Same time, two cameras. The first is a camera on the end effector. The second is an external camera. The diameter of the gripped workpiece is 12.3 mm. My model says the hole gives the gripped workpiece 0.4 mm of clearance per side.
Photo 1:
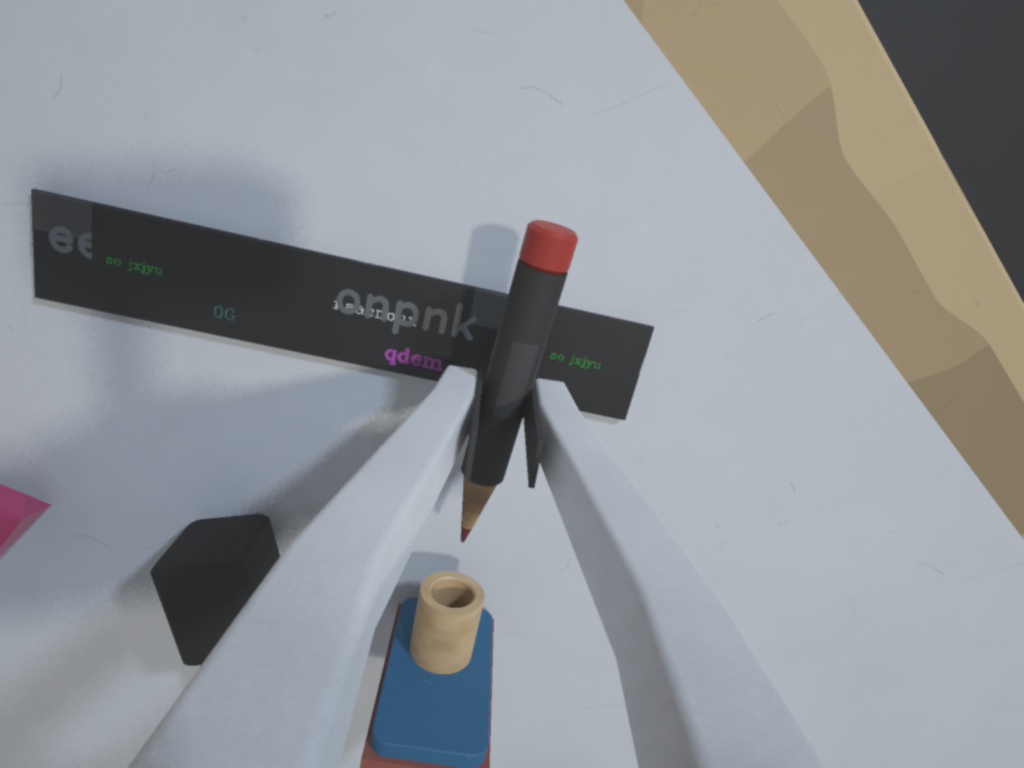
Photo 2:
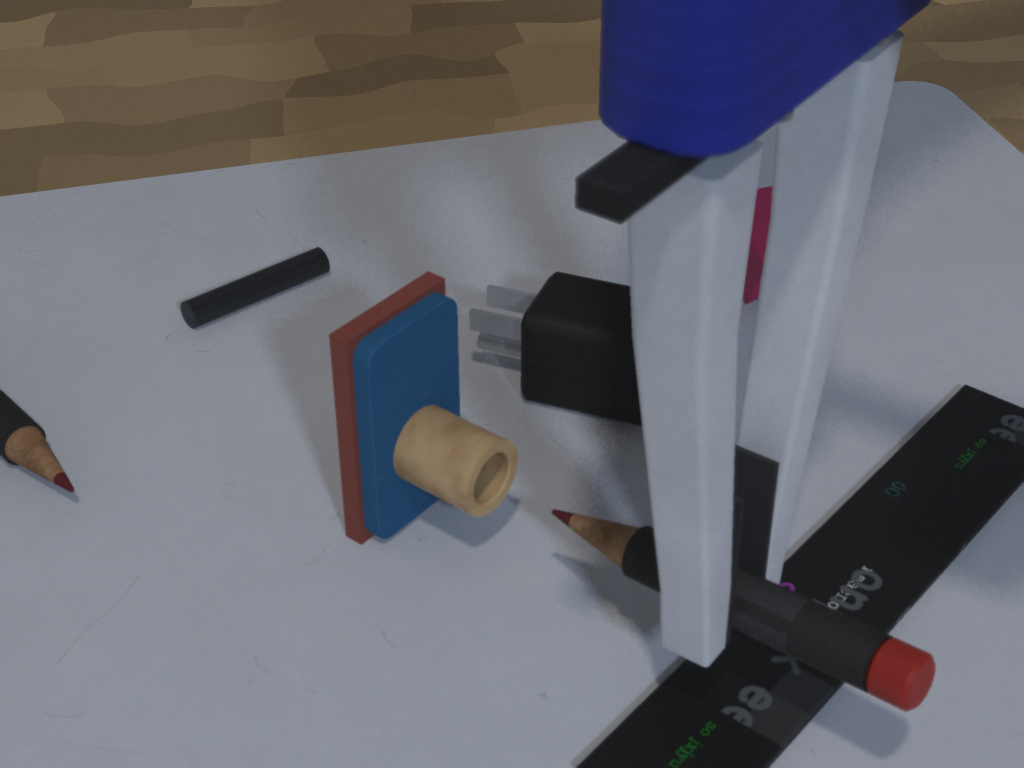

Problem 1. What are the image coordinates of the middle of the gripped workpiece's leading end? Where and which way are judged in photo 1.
(462, 541)
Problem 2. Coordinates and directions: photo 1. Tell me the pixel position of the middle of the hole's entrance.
(452, 591)
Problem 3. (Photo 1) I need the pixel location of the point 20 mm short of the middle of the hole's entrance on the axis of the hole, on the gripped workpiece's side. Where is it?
(464, 536)
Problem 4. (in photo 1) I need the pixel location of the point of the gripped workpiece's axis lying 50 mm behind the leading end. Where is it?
(505, 394)
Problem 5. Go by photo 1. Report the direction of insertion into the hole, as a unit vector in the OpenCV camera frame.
[-0.20, 0.92, 0.34]
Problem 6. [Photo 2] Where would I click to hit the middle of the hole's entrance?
(492, 478)
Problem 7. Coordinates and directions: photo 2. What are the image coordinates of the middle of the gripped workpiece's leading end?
(553, 511)
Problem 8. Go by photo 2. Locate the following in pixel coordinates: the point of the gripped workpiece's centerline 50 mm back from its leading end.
(733, 595)
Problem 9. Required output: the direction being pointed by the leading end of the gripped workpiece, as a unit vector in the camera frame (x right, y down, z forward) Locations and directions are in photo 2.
[-0.75, -0.31, 0.59]
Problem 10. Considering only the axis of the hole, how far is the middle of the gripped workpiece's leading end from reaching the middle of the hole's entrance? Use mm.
17.7 mm
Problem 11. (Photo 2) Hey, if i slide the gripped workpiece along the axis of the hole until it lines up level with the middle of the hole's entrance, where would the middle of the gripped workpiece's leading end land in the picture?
(493, 481)
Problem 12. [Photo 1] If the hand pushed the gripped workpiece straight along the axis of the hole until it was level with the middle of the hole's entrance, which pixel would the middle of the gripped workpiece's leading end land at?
(452, 590)
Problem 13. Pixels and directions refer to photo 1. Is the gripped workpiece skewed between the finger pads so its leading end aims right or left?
left
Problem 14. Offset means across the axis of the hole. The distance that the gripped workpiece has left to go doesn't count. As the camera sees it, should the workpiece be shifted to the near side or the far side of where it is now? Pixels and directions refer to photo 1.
the near side
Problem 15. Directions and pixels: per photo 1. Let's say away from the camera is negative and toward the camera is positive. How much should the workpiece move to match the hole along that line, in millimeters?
+0.7 mm
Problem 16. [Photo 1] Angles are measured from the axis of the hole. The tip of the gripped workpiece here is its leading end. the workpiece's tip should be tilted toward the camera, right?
yes
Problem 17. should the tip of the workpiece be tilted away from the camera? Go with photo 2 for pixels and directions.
no
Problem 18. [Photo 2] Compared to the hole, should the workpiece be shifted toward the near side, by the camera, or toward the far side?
Toward the near side, 0.6 mm.
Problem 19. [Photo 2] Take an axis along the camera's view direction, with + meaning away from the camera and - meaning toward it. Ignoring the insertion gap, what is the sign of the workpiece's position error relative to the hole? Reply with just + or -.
+
